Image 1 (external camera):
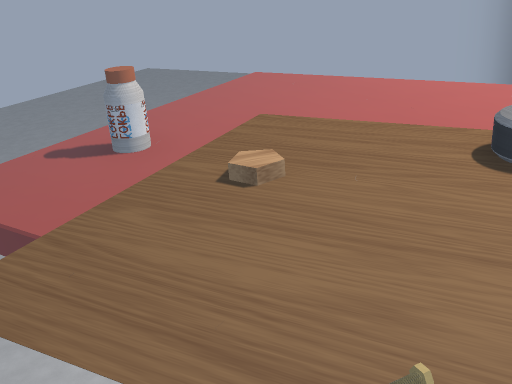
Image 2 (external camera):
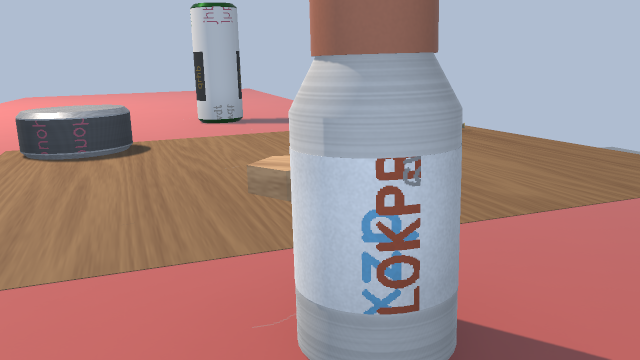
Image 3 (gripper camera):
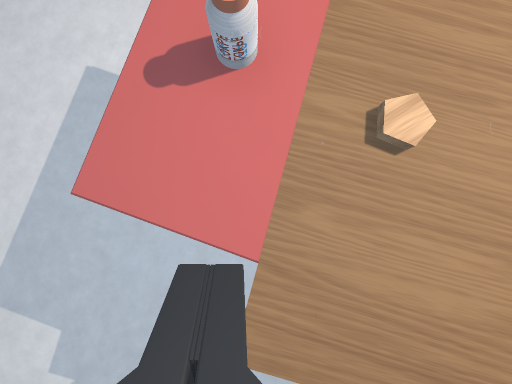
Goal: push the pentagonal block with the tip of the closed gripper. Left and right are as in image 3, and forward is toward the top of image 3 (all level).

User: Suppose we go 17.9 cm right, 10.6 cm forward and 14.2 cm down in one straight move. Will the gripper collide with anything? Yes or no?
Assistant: No
